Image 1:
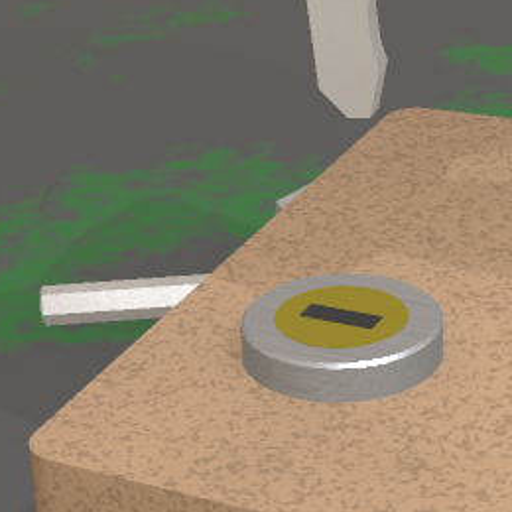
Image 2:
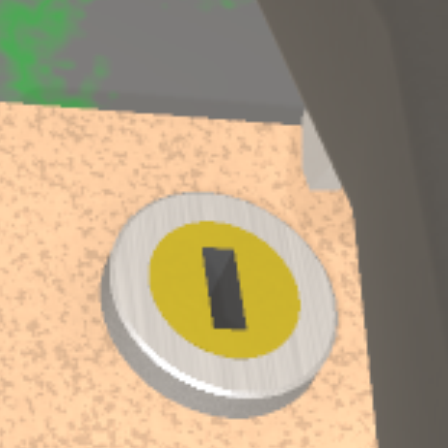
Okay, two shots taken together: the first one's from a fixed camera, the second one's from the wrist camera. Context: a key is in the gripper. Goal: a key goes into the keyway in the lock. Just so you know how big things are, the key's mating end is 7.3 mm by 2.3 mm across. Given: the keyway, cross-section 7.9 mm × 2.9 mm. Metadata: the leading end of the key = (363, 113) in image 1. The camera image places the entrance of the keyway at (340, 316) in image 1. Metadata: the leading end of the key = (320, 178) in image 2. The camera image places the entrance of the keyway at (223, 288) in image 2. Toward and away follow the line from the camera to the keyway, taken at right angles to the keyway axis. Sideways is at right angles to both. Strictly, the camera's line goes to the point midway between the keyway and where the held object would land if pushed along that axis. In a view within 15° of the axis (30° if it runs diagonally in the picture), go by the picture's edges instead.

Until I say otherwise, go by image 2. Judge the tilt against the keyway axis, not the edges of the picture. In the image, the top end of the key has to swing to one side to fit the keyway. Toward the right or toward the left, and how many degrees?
Toward the right, 5°
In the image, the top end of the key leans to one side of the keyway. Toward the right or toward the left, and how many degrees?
Toward the left, 5°
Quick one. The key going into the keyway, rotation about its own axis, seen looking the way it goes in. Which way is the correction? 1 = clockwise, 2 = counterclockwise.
1
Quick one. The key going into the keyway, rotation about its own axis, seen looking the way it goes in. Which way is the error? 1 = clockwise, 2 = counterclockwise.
2
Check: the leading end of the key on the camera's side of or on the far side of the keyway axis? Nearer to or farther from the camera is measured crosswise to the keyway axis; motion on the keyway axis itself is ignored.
Camera's side
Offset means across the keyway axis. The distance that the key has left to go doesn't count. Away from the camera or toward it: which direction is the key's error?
Toward the camera.
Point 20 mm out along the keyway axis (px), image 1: (336, 132)
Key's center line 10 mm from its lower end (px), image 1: (350, 14)
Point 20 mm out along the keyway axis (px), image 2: (288, 166)
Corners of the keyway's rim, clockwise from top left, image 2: (201, 246), (234, 249), (247, 331), (213, 328)
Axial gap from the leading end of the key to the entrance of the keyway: 21.6 mm
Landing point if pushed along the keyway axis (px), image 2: (246, 310)
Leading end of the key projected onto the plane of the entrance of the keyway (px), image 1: (366, 312)
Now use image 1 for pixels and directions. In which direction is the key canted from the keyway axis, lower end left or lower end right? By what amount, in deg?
Right, 6°
